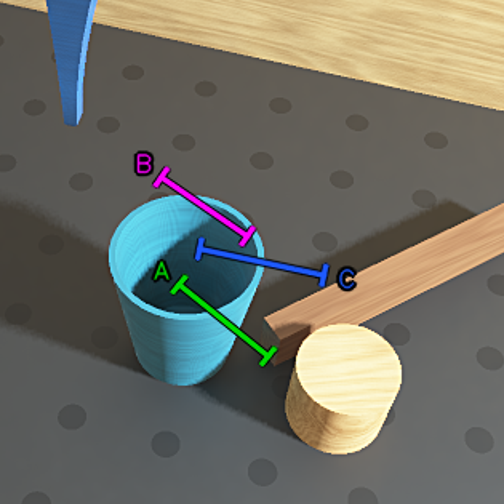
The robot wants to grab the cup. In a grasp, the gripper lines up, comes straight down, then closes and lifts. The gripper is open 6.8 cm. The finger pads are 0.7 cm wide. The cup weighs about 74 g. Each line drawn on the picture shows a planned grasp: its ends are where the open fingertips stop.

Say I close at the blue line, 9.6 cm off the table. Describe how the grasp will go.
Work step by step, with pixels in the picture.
Open fingertips: [199, 248] and [323, 275]
Way in: clear.
Between the pads: nothing. They close 0.3 cm short of it.
Answer: The fingers miss it, and close on air.
